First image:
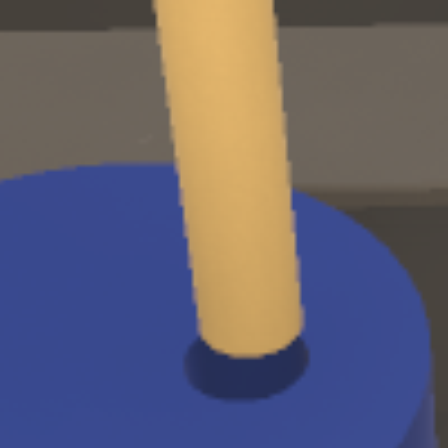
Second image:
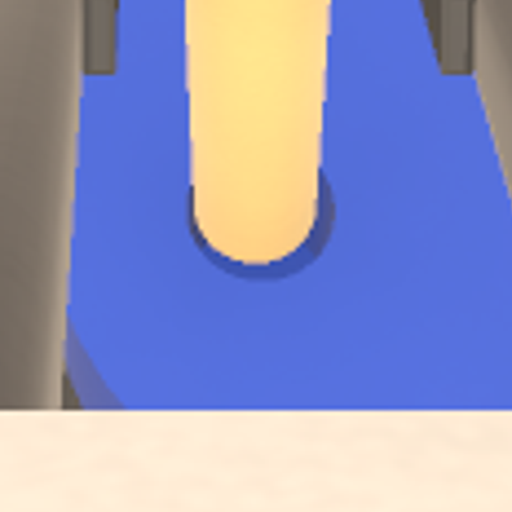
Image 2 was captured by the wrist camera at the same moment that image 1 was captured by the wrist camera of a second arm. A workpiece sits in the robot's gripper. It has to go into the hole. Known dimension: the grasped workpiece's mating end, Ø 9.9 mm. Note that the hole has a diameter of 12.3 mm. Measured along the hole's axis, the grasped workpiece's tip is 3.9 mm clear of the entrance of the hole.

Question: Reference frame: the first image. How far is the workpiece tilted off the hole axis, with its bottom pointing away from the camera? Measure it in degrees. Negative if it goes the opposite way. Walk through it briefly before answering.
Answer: If it were straight, the workpiece would be seen about 52° from end-on
It's seen about 52° from end-on
Its top leans 52 - 52 = 0°
Answer: 0

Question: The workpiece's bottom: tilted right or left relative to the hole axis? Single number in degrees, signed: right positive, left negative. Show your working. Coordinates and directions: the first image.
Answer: Bottom at (251, 323)
30 mm back along its center line: (219, 47)
If it were straight, that would be at (214, 46)
The difference has a component of 4.6 px right
At about 11.67 px/mm, that's 4.6 / 11.67 = 0.4 mm
Its top leans asin(0.4 / 30) = 1° that way, so its bottom points left
Answer: -1

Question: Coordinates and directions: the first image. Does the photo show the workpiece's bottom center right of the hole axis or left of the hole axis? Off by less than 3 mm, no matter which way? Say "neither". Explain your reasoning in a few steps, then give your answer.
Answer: Bottom at (251, 323), hole at (246, 360)
Gap along the axis ≈ 3.9 mm
Pushed straight in, it lands at (255, 355)
Its miss has a component of 9.8 px right
Scale that way ≈ 10.25 px/mm
Offset = 9.8 / 10.25 = 1.0 mm
Answer: neither
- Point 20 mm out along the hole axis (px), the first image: (222, 188)
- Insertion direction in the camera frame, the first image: [0.02, 0.67, 0.74]
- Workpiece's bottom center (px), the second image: (254, 204)
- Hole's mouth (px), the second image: (260, 209)
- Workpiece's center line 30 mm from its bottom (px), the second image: (256, 61)
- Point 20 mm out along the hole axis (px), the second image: (266, 120)
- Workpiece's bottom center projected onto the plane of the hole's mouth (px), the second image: (254, 220)
